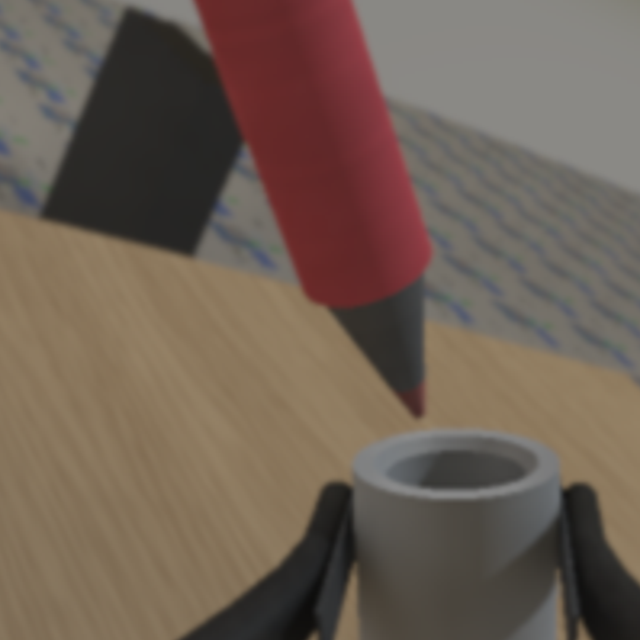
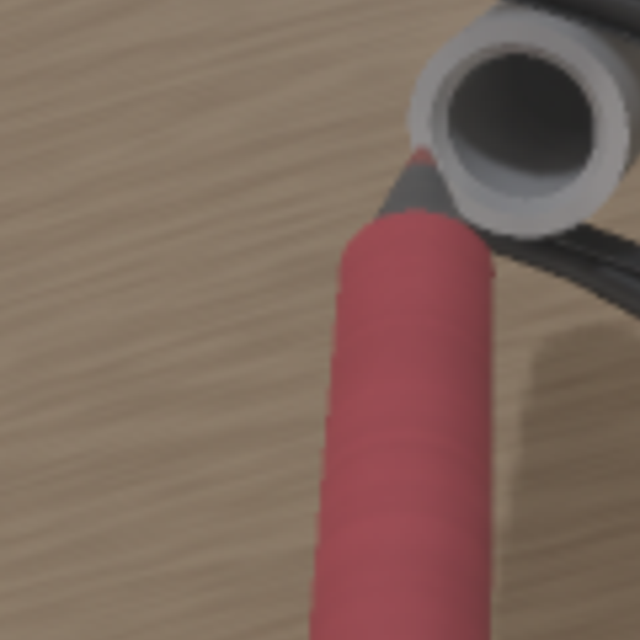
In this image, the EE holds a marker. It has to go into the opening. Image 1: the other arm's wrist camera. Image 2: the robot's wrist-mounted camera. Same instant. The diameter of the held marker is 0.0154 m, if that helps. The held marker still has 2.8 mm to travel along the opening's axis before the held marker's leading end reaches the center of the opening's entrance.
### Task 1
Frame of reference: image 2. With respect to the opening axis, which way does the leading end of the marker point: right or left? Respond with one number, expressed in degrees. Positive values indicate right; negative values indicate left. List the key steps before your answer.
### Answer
Leading end at (422, 151)
50 mm back along its center line: (407, 469)
If it were straight, that would be at (259, 305)
The difference has a component of 130.9 px right
At about 10.79 px/mm, that's 130.9 / 10.79 = 12.1 mm
Its back end leans asin(12.1 / 50) = 14° that way, so its leading end points left
Final answer: -14
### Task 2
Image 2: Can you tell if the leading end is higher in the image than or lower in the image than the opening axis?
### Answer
lower
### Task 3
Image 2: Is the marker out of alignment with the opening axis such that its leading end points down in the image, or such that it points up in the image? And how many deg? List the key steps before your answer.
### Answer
Leading end at (422, 151)
50 mm back along its center line: (407, 469)
If it were straight, that would be at (259, 305)
The difference has a component of 167.3 px down in the image
At about 10.4 px/mm, that's 167.3 / 10.4 = 16.1 mm
Its back end leans asin(16.1 / 50) = 19° that way, so its leading end points up in the image
Final answer: 19 degrees up
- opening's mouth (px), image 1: (456, 461)
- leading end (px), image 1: (419, 415)
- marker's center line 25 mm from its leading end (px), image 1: (357, 240)
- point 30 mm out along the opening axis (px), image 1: (455, 202)
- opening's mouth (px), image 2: (517, 130)
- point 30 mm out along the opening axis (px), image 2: (438, 212)
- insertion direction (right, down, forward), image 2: [0.28, -0.55, 0.79]
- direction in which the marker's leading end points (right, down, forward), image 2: [0.03, -0.81, 0.59]
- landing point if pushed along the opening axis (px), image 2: (430, 144)
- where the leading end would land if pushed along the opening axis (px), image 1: (419, 437)
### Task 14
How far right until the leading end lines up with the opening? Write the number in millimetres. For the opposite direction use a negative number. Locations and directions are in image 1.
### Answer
4.3
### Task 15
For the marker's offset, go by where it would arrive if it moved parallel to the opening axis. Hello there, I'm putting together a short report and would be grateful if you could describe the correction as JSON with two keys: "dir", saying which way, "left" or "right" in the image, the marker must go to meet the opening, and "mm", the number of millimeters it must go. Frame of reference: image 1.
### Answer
{"dir": "right", "mm": 4.3}
